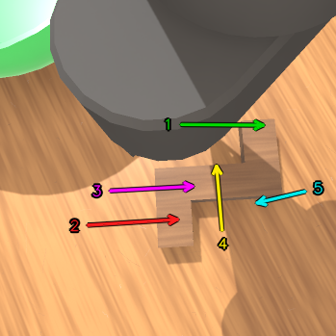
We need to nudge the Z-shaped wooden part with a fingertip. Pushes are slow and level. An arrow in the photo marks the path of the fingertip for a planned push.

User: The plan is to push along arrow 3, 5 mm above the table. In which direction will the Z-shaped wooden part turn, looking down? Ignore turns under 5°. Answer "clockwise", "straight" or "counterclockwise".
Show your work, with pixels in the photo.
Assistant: The push goes from (110, 190) to (192, 186).
In the photo, it goes mostly right.
The center of mass is at (217, 183).
The push's line passes through the center of mass.
Pushing right, through the center of mass, slides it with almost no turn.
Answer: straight
